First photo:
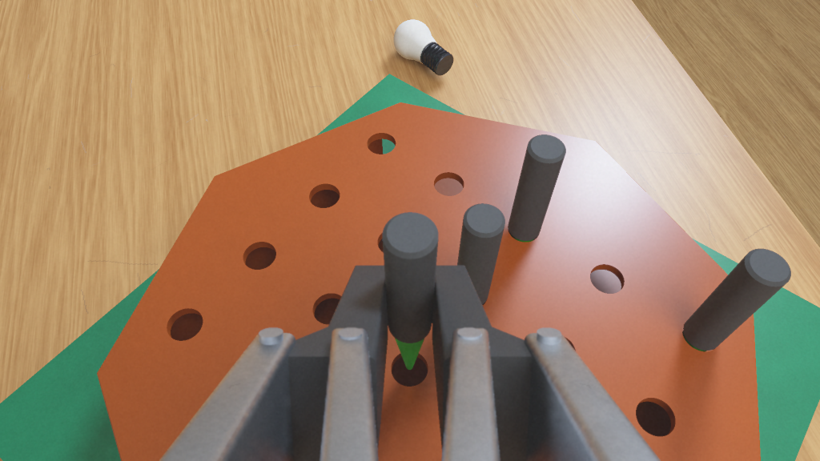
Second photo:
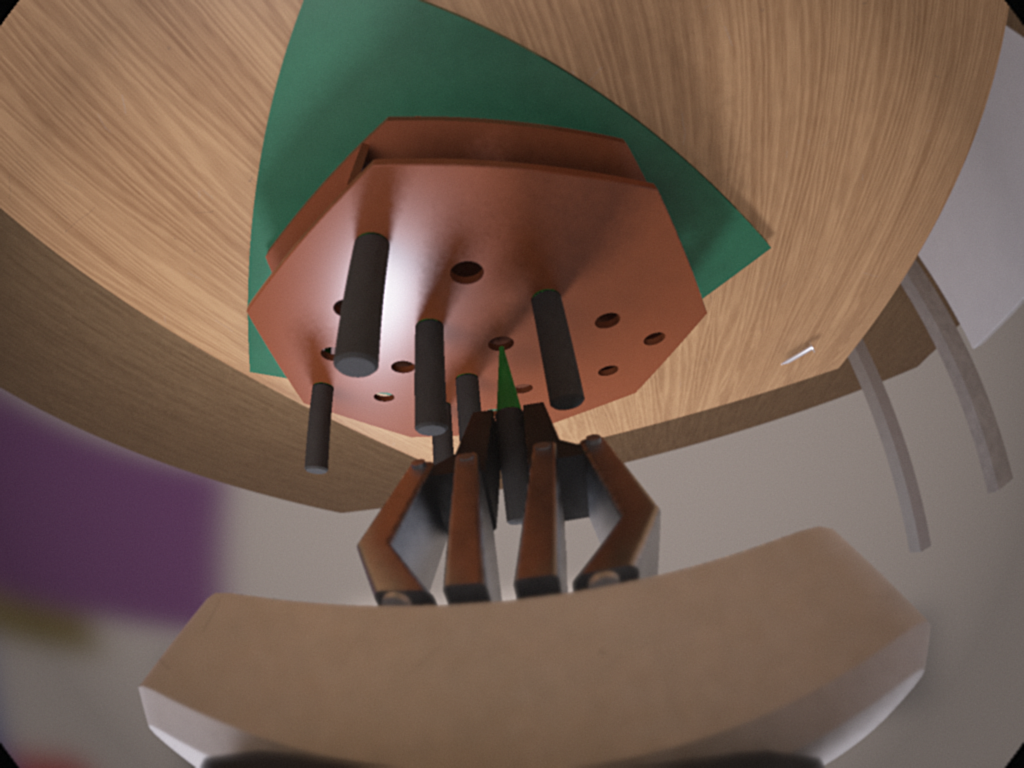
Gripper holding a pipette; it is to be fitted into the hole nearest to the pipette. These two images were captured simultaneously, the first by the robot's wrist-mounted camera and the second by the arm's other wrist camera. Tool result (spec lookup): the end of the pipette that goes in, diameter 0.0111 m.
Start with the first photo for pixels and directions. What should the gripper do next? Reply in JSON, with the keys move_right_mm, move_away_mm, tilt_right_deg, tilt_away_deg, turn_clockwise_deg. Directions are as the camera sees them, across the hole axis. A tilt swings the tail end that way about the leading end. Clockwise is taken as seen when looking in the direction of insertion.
{"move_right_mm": 0.0, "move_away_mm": 0.1, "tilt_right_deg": 0, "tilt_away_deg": 0, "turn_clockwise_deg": 0}
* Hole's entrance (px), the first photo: [409, 368]
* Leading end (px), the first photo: [409, 366]
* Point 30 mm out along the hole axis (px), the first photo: [409, 331]
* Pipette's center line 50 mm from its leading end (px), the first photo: [410, 296]
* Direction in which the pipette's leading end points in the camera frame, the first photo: [0.00, 0.56, 0.83]
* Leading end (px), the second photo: [501, 347]
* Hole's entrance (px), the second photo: [501, 343]
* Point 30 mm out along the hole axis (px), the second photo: [508, 401]
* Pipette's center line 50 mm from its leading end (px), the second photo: [513, 449]
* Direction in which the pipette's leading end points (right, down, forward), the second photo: [-0.11, -0.88, 0.45]
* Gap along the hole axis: 2.1 mm
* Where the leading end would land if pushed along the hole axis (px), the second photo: [500, 343]
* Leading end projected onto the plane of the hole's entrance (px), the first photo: [409, 368]
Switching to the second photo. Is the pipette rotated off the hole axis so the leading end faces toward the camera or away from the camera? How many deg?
0 degrees
